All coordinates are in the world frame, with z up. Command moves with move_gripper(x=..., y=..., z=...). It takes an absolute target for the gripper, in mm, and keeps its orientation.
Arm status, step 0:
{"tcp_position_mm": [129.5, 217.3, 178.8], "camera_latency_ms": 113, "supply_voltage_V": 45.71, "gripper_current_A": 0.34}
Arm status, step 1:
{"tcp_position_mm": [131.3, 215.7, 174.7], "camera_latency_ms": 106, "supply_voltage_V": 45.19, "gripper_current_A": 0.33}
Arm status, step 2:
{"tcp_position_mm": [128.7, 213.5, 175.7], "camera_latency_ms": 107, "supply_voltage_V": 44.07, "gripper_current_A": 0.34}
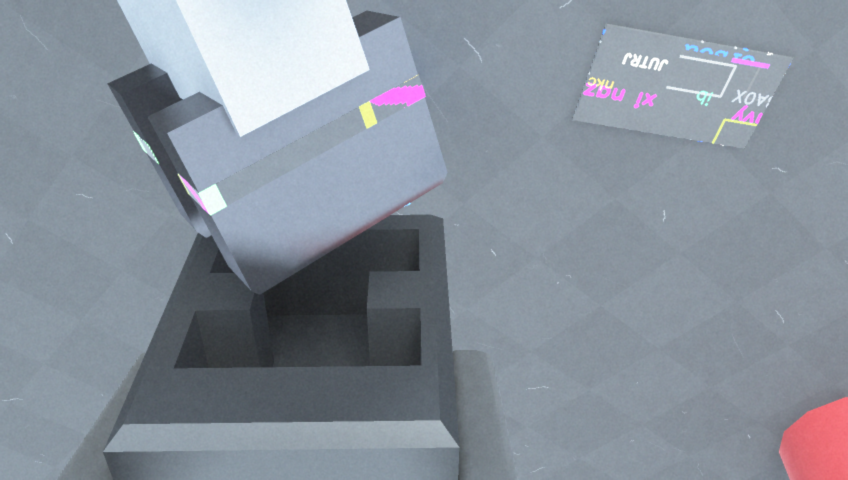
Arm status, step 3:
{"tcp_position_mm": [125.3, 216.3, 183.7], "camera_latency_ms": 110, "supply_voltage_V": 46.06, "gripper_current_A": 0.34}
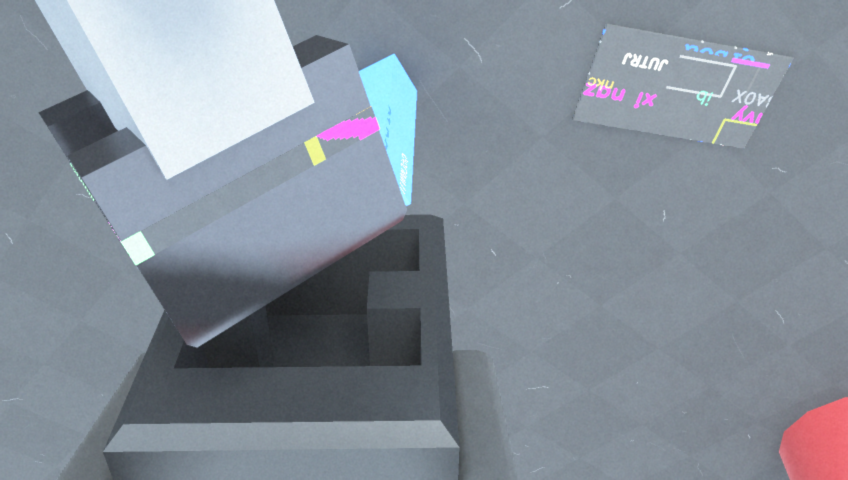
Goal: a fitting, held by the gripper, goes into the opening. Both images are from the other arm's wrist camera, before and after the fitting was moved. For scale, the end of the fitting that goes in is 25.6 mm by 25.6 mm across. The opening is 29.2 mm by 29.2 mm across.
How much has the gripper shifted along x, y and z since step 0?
[-4.2, -1.0, 4.9]
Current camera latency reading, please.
110 ms
